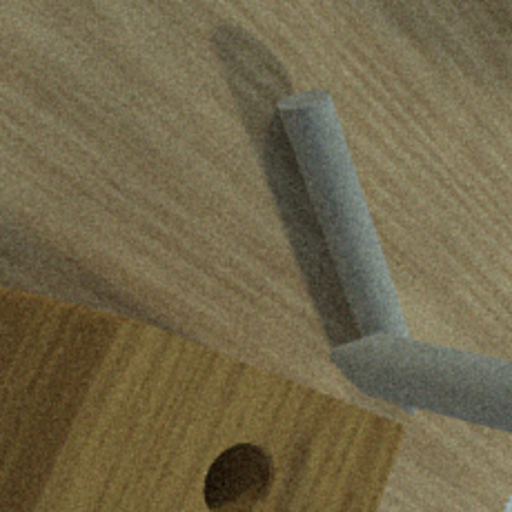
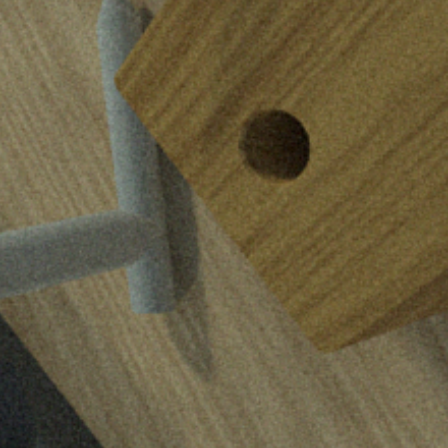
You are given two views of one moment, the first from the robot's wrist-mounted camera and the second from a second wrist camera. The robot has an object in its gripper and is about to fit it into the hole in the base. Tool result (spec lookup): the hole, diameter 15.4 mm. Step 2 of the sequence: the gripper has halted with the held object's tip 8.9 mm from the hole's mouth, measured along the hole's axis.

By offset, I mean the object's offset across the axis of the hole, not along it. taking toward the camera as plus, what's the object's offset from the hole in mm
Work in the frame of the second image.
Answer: -27.4 mm

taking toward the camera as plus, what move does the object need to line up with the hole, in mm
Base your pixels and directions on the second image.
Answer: +27.4 mm
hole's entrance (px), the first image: [239, 481]
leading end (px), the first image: [336, 354]
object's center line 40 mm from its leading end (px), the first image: [486, 390]
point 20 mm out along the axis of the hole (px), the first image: [308, 505]
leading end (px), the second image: [157, 229]
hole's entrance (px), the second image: [273, 147]
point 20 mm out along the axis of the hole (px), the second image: [207, 159]
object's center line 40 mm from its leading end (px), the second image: [20, 261]
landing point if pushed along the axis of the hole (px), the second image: [185, 222]
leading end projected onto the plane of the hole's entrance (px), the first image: [306, 347]
